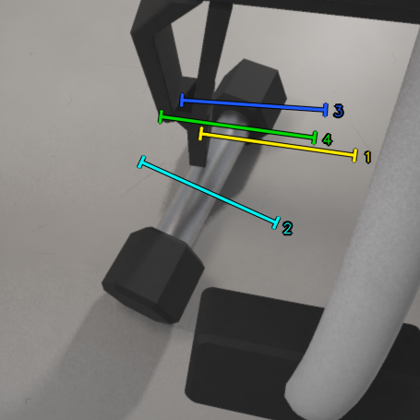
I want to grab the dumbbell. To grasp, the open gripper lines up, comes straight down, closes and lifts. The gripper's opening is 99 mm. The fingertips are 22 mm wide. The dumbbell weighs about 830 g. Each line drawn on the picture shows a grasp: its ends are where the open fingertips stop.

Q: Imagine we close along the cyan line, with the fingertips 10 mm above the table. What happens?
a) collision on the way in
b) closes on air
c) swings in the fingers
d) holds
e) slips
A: d
